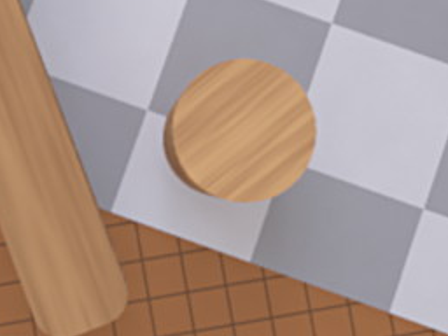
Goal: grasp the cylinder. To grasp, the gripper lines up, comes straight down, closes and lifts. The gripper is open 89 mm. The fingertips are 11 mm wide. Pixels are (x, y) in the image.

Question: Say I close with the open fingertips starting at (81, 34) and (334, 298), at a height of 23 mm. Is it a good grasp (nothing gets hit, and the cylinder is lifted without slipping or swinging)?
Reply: Yes.
